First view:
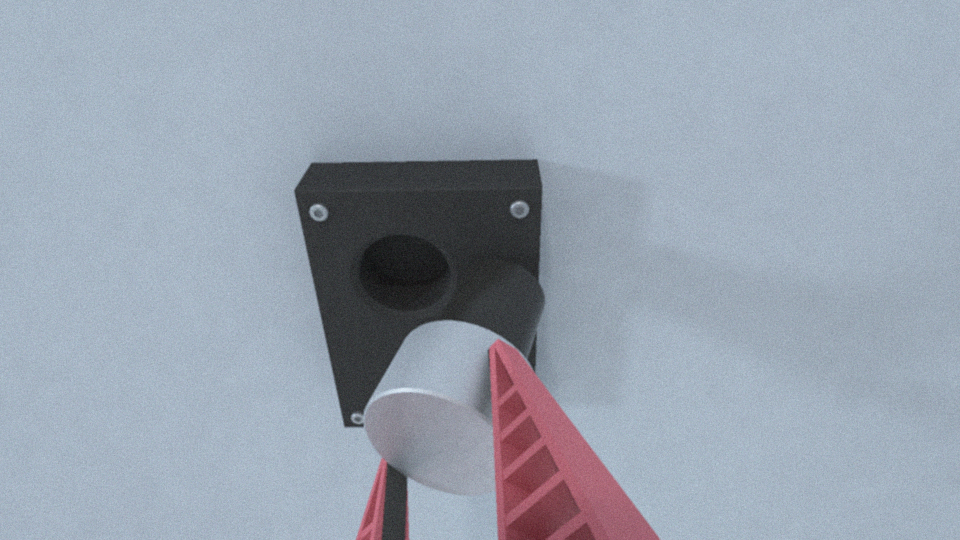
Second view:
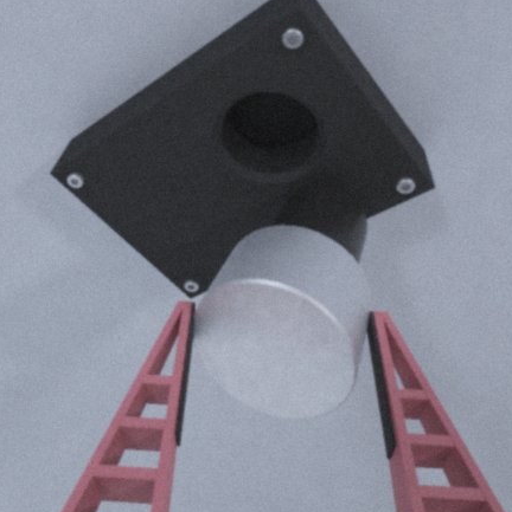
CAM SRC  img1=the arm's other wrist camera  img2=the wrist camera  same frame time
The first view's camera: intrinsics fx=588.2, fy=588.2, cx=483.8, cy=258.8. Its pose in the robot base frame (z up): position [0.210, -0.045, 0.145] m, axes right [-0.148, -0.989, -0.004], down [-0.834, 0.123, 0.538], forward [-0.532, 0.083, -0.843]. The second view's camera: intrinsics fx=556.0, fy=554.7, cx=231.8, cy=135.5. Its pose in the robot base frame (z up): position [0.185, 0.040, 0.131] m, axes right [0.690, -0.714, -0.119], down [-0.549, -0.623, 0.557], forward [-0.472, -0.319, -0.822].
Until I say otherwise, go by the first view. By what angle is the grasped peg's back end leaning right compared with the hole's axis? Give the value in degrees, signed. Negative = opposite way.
-16
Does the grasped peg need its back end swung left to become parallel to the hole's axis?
No
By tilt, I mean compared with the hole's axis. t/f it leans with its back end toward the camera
false
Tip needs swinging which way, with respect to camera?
Away from the camera.
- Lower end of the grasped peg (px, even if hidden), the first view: x=504, y=289
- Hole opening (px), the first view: x=403, y=278
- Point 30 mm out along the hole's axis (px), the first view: x=387, y=355
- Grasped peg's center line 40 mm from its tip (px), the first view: x=452, y=409
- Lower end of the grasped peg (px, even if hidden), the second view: x=324, y=219
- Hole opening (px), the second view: x=269, y=138
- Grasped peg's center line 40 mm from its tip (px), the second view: x=283, y=319
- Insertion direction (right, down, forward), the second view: [0.12, -0.56, 0.82]
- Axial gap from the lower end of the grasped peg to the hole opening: 4 mm
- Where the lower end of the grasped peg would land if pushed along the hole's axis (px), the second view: x=324, y=209
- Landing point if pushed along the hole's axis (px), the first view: x=504, y=280
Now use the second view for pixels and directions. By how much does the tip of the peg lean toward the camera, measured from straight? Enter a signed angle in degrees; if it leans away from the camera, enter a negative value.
-11°
